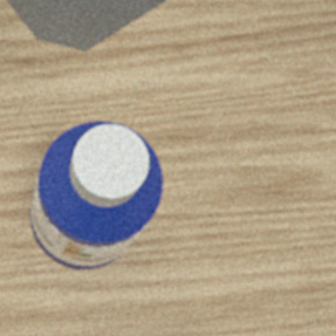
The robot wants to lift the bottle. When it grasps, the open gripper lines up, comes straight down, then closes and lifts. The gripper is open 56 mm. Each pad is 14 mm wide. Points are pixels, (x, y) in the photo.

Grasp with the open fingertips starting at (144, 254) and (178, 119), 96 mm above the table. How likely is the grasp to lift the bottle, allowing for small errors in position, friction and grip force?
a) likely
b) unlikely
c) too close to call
b
